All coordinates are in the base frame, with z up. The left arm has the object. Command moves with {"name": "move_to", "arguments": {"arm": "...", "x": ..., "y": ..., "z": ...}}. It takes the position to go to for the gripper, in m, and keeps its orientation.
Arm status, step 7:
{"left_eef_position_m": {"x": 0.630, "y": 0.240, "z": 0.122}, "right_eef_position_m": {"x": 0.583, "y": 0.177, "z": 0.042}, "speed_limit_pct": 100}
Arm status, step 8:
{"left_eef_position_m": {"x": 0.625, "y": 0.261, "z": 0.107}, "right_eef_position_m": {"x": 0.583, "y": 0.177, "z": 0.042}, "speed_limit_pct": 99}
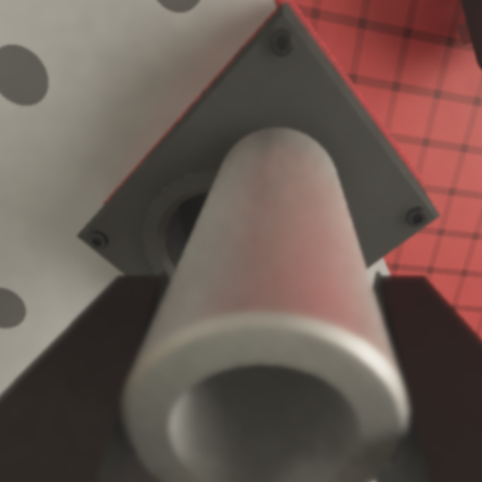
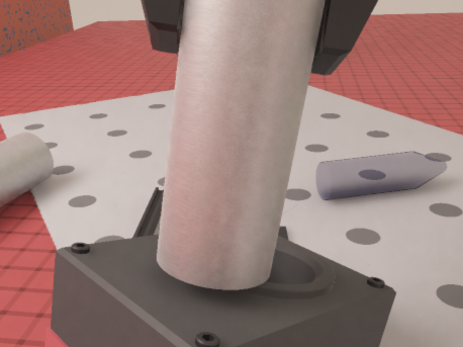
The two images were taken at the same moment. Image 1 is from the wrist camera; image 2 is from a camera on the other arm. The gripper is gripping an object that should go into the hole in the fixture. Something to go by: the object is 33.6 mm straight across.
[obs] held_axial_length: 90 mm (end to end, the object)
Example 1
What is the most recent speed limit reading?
99%
